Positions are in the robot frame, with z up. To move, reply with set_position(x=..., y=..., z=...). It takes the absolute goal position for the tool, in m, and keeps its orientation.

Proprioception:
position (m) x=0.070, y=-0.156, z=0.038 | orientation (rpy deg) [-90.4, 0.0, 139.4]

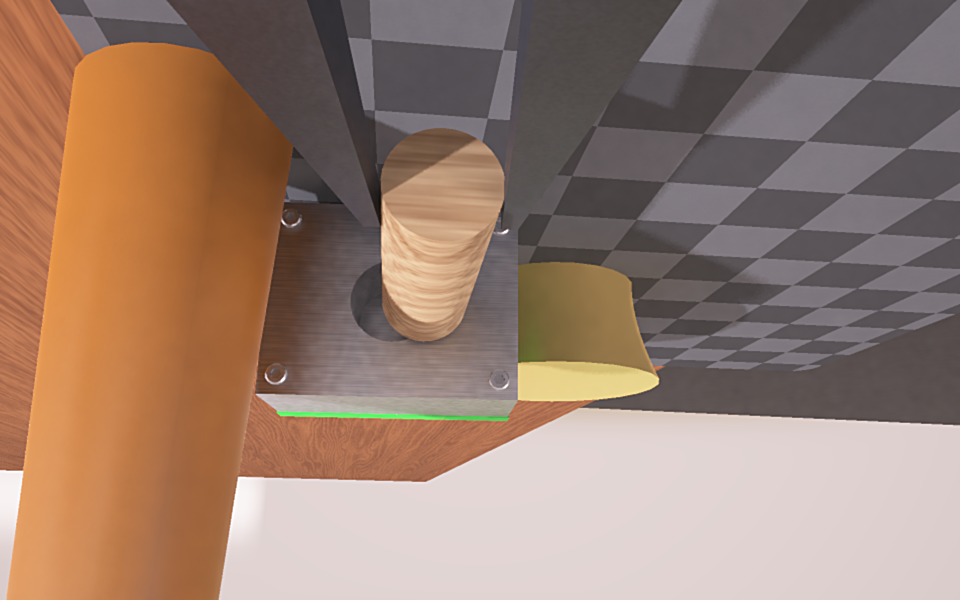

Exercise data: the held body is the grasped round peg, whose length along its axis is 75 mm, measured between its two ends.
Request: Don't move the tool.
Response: set_position(x=0.070, y=-0.156, z=0.038)
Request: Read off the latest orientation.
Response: [-90.4, 0.0, 139.4]
